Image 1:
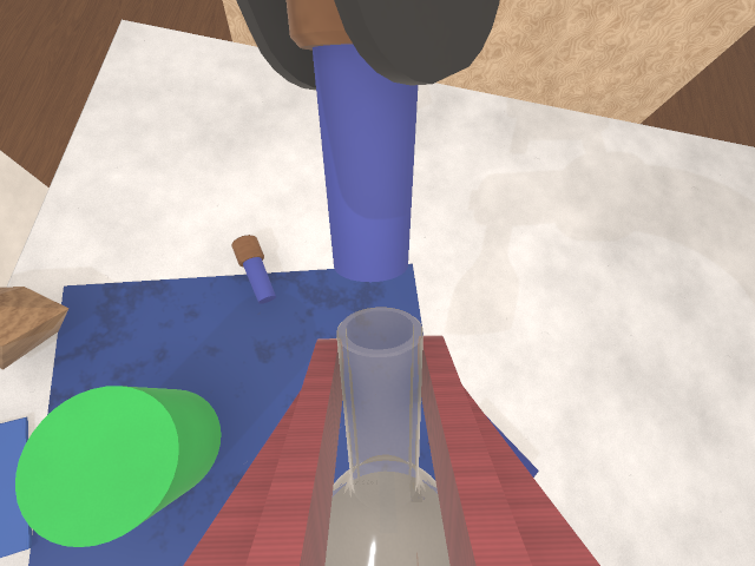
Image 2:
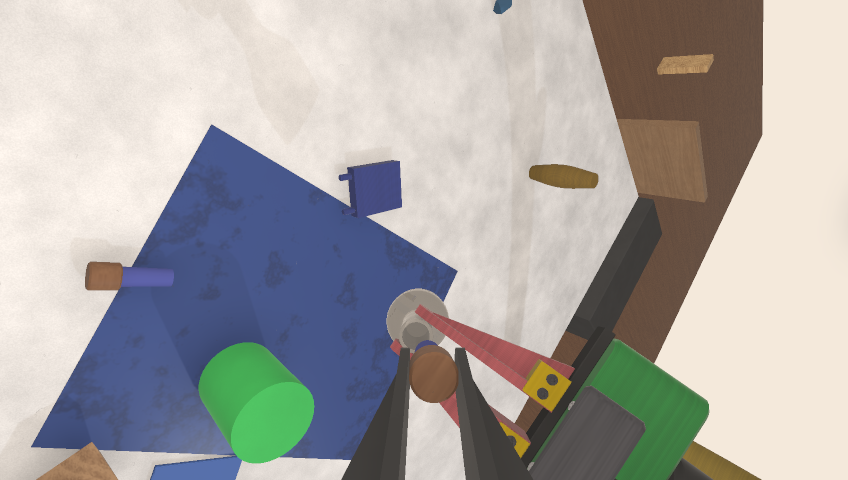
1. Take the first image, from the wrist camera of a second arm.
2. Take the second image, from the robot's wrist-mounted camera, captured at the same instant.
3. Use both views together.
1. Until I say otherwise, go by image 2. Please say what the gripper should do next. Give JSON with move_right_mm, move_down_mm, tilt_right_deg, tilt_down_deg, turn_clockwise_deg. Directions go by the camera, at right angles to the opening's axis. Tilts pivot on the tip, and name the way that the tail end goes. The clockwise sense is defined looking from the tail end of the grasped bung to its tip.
{"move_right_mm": -5.5, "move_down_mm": -5.2, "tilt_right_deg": -3, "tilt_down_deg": -1, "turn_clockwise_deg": 0}
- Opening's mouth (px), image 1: [379, 328]
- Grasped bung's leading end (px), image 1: [371, 263]
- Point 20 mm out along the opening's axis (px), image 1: [376, 232]
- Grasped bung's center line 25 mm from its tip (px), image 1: [367, 83]
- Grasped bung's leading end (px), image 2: [427, 353]
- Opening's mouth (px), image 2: [415, 336]
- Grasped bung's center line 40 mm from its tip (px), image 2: [433, 374]
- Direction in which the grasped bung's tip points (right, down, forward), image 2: [-0.04, 0.07, 1.00]
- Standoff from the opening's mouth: 17.4 mm
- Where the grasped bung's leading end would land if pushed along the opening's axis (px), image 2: [427, 346]
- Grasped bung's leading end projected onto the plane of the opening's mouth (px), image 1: [374, 352]

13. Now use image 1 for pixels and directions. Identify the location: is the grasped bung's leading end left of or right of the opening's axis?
Left

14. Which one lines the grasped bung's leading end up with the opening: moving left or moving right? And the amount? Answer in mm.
Right, 1.1 mm
